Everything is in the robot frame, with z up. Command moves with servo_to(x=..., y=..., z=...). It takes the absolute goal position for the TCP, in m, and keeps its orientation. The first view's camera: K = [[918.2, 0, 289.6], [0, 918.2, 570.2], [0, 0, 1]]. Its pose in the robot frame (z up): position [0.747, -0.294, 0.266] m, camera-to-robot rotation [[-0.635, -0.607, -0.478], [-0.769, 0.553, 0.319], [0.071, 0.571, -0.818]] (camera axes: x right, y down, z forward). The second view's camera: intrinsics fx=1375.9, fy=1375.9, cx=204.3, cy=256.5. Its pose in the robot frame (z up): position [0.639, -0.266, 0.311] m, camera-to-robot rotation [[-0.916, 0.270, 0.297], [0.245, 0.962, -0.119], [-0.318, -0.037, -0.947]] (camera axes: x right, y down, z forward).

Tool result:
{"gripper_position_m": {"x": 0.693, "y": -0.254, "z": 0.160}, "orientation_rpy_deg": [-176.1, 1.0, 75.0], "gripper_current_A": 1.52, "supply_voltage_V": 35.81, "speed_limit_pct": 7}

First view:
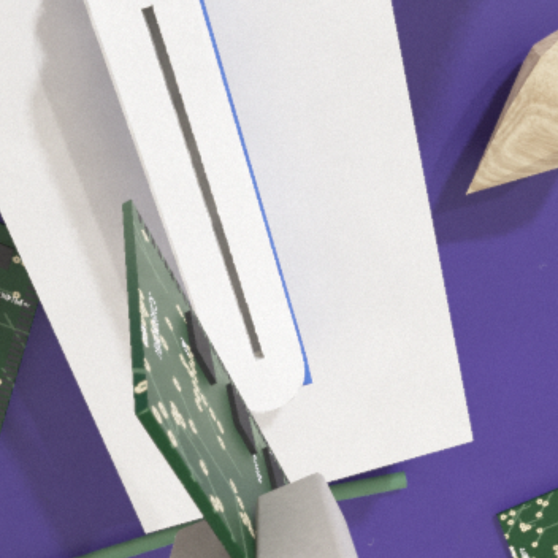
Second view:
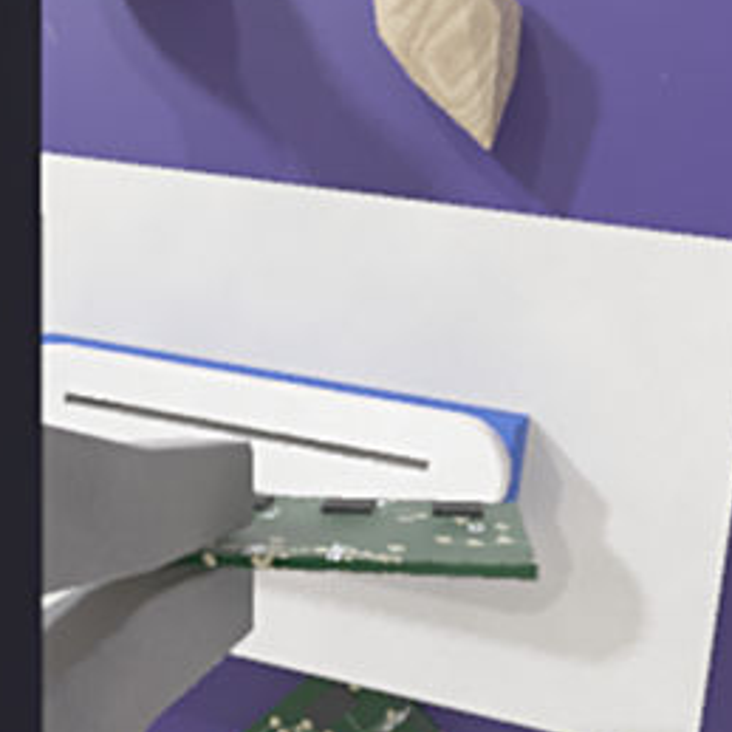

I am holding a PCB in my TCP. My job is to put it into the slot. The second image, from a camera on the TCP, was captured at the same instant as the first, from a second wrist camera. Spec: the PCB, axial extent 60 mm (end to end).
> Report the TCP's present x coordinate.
0.693
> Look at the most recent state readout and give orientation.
[-176.1, 1.0, 75.0]
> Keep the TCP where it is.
servo_to(x=0.693, y=-0.254, z=0.160)
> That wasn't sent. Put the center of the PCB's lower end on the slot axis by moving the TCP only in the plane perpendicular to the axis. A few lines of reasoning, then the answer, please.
Now at {"x": 0.693, "y": -0.254, "z": 0.160}
Move by {"x": 0.016, "y": -0.011, "z": 0.000}
x: 0.693 + 0.016 = 0.709
y: -0.254 - 0.011 = -0.265
z: 0.160 + 0.000 = 0.160
Answer: servo_to(x=0.709, y=-0.265, z=0.160)
